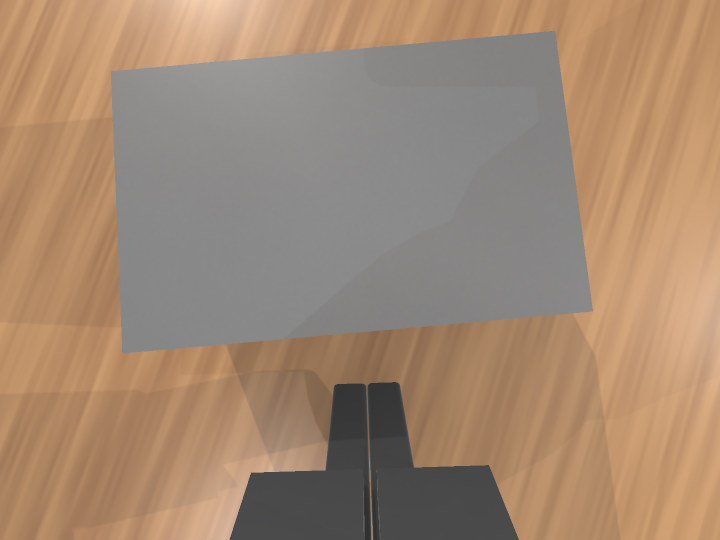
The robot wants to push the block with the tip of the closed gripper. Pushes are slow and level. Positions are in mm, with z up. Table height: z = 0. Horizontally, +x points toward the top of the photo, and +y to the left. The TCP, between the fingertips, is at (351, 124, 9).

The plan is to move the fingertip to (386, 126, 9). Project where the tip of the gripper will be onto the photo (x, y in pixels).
(358, 274)

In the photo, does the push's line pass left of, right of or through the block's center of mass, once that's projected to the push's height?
Through it

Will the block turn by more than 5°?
No

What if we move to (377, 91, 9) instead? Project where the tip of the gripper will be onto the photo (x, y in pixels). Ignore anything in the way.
(500, 309)
